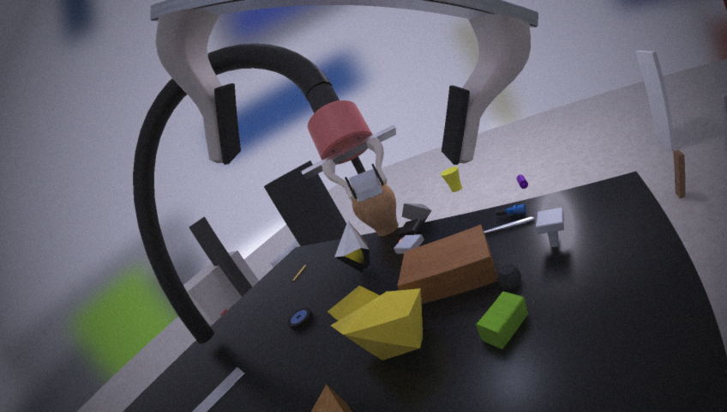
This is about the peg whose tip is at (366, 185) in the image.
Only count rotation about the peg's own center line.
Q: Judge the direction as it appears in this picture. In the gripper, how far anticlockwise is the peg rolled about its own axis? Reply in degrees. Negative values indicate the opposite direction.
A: -6
